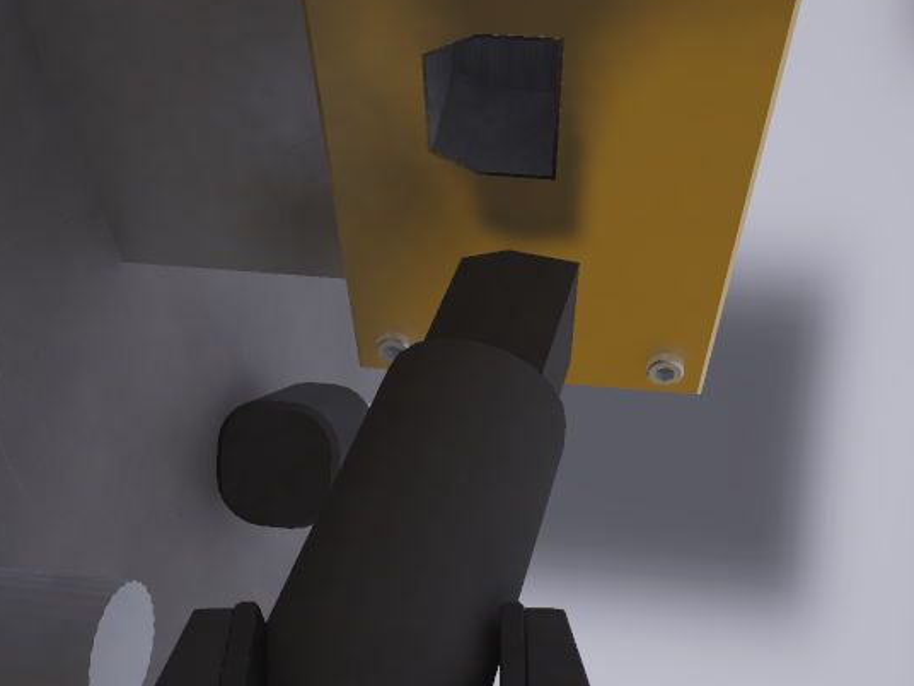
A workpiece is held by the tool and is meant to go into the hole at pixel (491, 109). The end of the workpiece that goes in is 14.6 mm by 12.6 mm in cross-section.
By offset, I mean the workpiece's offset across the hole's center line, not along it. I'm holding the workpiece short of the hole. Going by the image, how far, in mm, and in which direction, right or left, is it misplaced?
6.1 mm, right

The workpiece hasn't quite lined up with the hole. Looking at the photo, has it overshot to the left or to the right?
It has overshot to the right.

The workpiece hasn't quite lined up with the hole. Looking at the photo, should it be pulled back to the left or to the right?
It should be pulled back to the left.

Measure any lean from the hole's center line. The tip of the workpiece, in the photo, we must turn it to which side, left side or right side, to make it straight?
left

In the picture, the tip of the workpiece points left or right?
right

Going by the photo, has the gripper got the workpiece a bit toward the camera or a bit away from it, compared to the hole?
A bit away from the camera, 16.7 mm.

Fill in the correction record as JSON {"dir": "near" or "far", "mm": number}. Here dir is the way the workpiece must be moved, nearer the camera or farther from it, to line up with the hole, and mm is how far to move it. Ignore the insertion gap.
{"dir": "near", "mm": 16.7}
